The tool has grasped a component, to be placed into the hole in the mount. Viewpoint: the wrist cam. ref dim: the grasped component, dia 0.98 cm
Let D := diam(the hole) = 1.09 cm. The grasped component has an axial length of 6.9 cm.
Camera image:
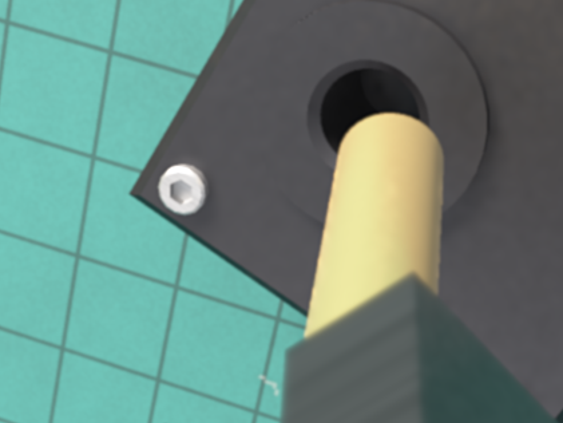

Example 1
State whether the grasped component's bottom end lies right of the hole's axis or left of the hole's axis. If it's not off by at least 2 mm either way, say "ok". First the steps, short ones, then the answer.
Tip at (390, 161), hole at (367, 121)
Gap along the axis ≈ 16.6 mm
Pushed straight in, it lands at (421, 118)
Its miss has a component of 54.5 px right
Scale that way ≈ 9.39 px/mm
Offset = 54.5 / 9.39 = 5.8 mm
Answer: Right

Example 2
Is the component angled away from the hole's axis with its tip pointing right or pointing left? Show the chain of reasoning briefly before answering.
Tip at (390, 161)
20 mm back along its center line: (377, 276)
If it were straight, that would be at (342, 228)
The difference has a component of 34.8 px right
At about 12.2 px/mm, that's 34.8 / 12.2 = 2.9 mm
Its rear end leans asin(2.9 / 20) = 8° that way, so its tip points left
Answer: Left

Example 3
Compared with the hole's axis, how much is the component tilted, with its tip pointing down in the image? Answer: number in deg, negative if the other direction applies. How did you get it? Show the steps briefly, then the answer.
Tip at (390, 161)
20 mm back along its center line: (377, 276)
If it were straight, that would be at (342, 228)
The difference has a component of 47.1 px down in the image
At about 11.7 px/mm, that's 47.1 / 11.7 = 4.0 mm
Its rear end leans asin(4.0 / 20) = 12° that way, so its tip points up in the image
Answer: -12

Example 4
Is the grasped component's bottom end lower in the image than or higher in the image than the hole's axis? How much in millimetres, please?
Higher, 0.7 mm
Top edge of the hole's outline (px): (368, 70)
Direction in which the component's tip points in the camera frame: [0.12, -0.53, 0.84]
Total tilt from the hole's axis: 14 degrees
